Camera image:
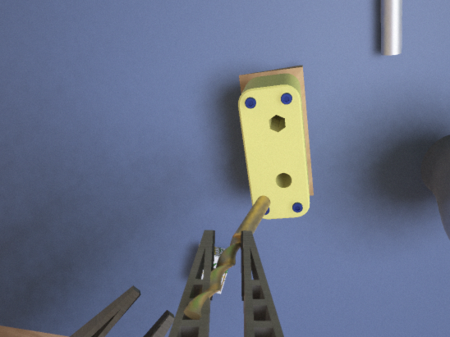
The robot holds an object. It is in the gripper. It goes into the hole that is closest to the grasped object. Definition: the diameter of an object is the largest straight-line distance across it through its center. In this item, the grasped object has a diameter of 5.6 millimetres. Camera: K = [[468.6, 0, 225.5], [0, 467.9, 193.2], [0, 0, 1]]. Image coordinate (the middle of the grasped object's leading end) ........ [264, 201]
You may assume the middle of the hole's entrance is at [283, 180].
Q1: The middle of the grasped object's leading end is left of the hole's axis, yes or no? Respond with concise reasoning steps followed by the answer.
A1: Leading end at [264, 201], hole at [283, 180]
Gap along the axis ≈ 20.0 mm
Pushed straight in, it lands at [267, 182]
Its miss has a component of 16.0 px left
Scale that way ≈ 2.3 px/mm
Offset = 16.0 / 2.3 = 7.0 mm
=> Yes

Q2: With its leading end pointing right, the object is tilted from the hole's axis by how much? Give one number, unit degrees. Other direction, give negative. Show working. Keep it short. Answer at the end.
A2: Leading end at [264, 201]
50 mm back along its center line: [224, 265]
If it were straight, that would be at [252, 270]
The difference has a component of 29.0 px left
At about 3.27 px/mm, that's 29.0 / 3.27 = 8.9 mm
Its rear end leans asin(8.9 / 50) = 10° that way, so its leading end points right
=> +10

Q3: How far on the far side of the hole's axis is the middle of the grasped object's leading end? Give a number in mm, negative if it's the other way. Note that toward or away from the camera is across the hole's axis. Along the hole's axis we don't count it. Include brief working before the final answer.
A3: Leading end at [264, 201], hole at [283, 180]
Gap along the axis ≈ 20.0 mm
Pushed straight in, it lands at [267, 182]
Its miss has a component of 3.7 px away from the camera
Scale that way ≈ 2.11 px/mm
Offset = 3.7 / 2.11 = 1.8 mm
=> +1.8
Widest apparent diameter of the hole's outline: 16 px
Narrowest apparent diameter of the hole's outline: 15 px
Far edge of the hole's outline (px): [282, 187]
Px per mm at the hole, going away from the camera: 2.1
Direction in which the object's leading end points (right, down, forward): [0.32, -0.38, 0.87]
